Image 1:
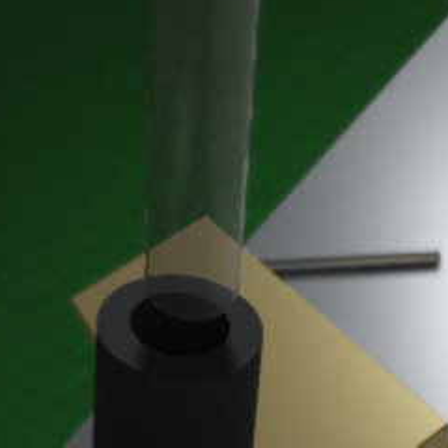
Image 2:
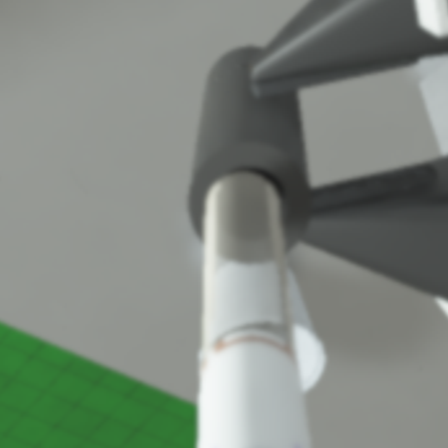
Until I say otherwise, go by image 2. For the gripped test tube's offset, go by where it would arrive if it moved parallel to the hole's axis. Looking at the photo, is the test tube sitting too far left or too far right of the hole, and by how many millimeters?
Too far left, 1 mm
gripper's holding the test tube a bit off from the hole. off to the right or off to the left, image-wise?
to the left
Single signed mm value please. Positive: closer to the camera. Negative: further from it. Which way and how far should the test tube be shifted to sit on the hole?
-1
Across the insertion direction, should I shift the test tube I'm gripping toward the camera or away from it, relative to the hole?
I should shift it away from the camera.
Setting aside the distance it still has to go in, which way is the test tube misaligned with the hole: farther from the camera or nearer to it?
Nearer
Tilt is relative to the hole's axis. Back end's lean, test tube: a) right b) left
a
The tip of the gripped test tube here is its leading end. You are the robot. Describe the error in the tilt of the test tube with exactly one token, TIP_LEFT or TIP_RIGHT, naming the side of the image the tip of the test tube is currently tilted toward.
TIP_LEFT
